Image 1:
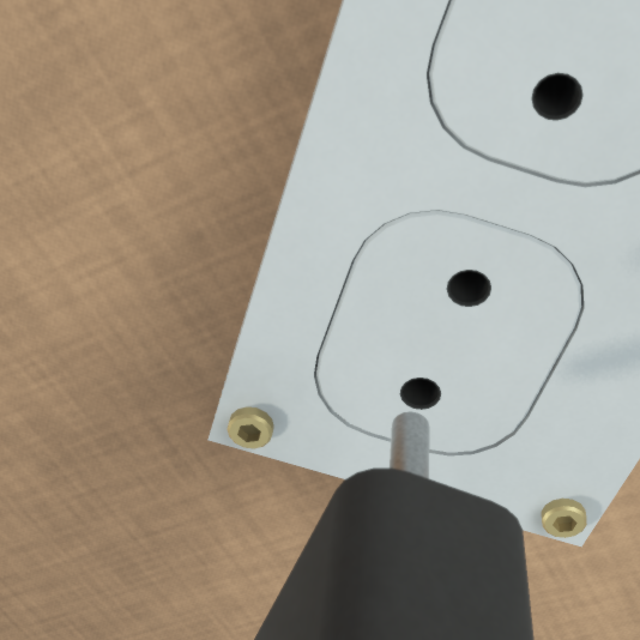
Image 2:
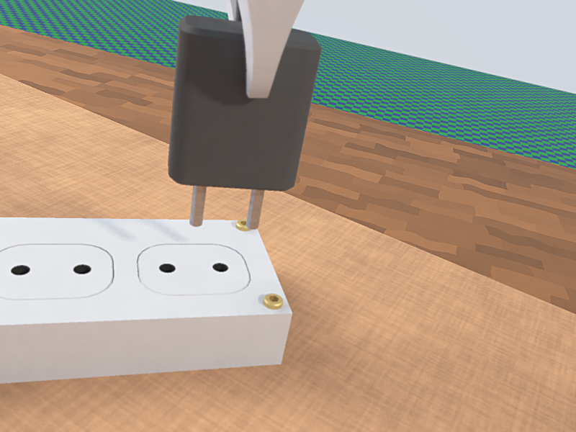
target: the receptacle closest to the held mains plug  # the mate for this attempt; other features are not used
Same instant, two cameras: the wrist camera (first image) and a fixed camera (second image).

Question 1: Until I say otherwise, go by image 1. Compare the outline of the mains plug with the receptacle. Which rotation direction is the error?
Clockwise
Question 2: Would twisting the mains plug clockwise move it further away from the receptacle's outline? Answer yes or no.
Yes
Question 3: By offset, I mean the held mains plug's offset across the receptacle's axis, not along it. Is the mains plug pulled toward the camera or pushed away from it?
pushed
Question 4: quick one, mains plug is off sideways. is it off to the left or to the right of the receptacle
to the left
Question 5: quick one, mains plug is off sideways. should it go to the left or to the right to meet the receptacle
to the right
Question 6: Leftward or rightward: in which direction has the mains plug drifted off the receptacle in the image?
Leftward
